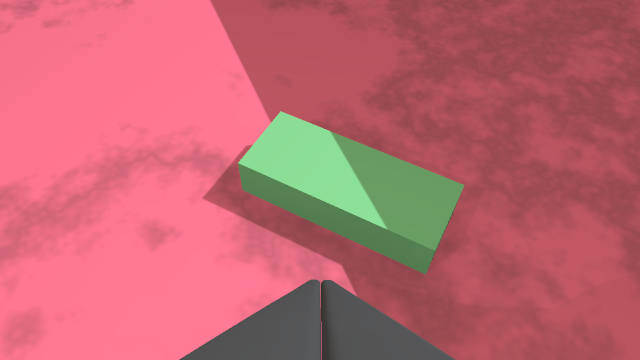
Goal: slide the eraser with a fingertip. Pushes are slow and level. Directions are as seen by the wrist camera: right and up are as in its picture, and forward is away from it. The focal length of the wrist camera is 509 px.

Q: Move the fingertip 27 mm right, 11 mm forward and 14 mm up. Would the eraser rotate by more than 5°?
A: Yes

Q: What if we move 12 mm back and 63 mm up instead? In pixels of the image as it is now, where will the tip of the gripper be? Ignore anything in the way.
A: (320, 24)
